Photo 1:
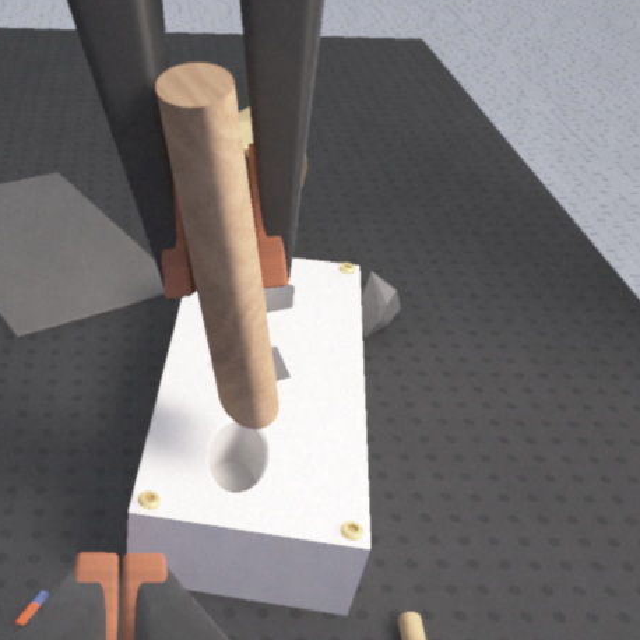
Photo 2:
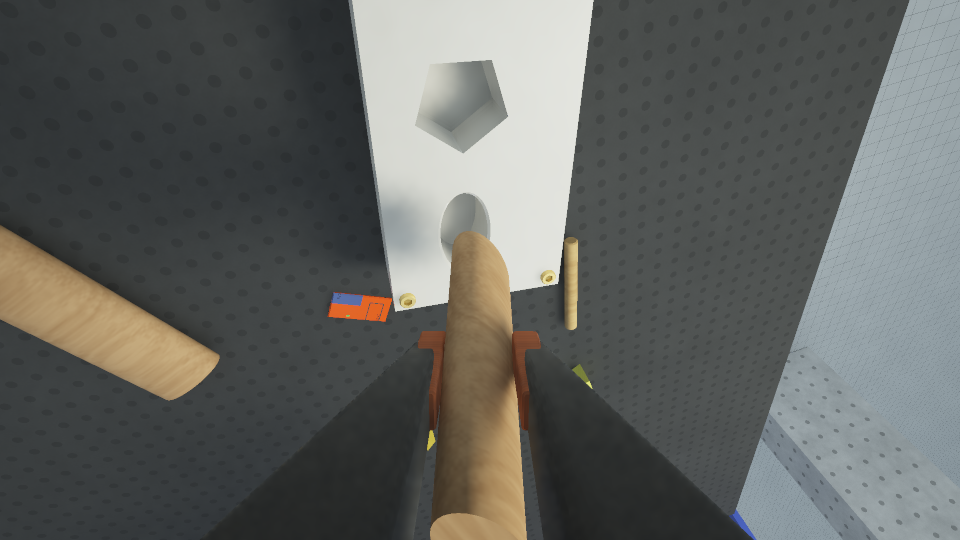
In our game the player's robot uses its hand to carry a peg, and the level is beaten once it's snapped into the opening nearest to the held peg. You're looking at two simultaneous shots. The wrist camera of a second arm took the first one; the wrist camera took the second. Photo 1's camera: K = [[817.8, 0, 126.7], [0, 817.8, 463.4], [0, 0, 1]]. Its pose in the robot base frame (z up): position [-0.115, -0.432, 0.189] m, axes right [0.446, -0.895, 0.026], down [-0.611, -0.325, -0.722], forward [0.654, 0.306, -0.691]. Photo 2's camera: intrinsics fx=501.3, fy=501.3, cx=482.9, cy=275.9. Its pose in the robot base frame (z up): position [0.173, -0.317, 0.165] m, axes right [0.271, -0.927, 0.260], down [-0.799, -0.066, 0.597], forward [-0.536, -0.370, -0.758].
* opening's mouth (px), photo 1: (237, 453)
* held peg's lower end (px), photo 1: (247, 396)
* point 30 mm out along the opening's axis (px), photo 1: (249, 381)
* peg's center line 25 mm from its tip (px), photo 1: (236, 328)
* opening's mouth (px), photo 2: (464, 234)
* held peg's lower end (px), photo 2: (481, 269)
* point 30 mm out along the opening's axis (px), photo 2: (485, 281)
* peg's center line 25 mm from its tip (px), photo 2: (481, 318)
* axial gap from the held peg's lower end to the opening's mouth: 23.8 mm
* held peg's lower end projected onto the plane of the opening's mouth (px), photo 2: (465, 233)
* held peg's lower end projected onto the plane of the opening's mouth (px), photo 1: (238, 452)
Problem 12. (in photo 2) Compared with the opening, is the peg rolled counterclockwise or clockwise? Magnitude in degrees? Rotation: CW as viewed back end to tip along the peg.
20° counterclockwise
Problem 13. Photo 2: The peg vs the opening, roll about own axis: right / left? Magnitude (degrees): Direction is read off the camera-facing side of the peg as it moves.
20° left
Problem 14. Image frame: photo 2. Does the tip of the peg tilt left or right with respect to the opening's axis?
right
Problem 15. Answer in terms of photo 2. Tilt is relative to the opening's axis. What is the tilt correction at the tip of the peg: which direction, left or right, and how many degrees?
Left, 14°
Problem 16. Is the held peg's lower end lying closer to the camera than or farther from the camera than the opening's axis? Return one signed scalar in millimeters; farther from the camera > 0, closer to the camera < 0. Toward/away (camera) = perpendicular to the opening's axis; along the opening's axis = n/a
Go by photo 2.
-0.5
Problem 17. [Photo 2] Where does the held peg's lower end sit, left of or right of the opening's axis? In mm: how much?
0.5 mm right
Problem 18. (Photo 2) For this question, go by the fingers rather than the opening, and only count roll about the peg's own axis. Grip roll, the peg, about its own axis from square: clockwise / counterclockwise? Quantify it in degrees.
20° counterclockwise
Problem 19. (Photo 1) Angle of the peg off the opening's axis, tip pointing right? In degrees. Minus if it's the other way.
15
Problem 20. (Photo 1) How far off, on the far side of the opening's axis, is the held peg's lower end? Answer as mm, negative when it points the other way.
0.6
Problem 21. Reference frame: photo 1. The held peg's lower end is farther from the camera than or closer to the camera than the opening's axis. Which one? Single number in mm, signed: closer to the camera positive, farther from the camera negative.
-0.6
